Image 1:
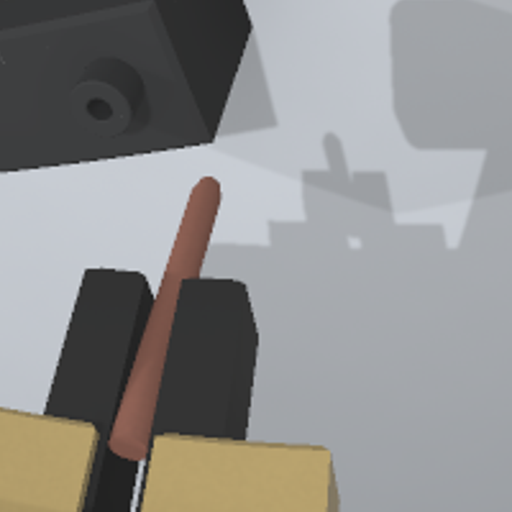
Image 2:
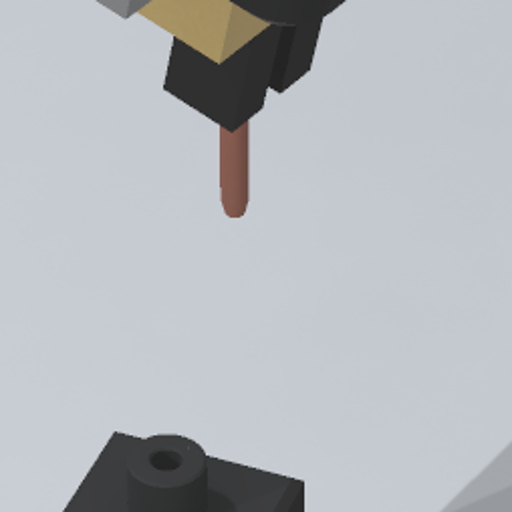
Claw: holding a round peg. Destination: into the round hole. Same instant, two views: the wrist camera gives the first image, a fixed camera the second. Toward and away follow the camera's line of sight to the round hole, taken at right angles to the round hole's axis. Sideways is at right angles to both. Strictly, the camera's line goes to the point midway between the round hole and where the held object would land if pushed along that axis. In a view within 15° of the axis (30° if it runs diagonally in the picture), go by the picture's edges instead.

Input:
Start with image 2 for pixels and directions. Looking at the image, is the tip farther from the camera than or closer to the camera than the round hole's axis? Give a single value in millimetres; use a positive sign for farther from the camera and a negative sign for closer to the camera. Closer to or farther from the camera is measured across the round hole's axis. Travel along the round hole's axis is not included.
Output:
+24.9
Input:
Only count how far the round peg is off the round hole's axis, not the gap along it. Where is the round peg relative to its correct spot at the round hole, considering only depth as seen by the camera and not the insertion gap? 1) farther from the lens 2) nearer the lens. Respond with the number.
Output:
1
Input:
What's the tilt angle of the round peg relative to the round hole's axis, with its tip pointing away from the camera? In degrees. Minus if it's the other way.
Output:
0
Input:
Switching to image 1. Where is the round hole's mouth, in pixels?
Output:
(99, 110)
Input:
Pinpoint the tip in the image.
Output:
(209, 184)
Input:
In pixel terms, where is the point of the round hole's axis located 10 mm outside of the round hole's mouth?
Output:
(81, 141)
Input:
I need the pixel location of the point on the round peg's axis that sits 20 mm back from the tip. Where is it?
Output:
(180, 278)
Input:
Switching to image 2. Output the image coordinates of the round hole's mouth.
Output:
(166, 458)
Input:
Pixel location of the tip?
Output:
(234, 211)
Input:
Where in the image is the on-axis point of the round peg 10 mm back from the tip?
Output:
(234, 158)
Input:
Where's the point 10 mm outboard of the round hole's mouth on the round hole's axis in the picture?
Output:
(165, 407)
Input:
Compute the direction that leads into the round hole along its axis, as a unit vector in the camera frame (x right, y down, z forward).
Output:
[0.03, 0.81, 0.58]
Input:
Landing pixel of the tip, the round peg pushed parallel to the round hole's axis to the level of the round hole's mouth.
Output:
(235, 351)
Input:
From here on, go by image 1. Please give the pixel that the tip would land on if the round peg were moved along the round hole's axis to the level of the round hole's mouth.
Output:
(240, 87)
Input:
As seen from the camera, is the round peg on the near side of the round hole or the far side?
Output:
near
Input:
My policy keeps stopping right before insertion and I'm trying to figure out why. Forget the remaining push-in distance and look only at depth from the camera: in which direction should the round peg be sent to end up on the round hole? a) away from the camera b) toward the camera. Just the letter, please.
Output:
a
